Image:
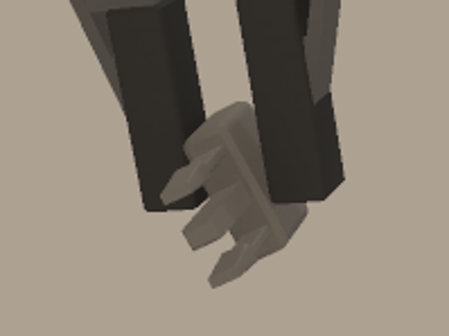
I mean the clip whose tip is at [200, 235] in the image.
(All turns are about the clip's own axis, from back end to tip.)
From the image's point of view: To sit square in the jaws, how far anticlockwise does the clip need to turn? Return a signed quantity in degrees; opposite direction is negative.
-19
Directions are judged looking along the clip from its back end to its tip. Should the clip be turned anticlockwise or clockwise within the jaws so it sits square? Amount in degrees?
19 degrees anticlockwise
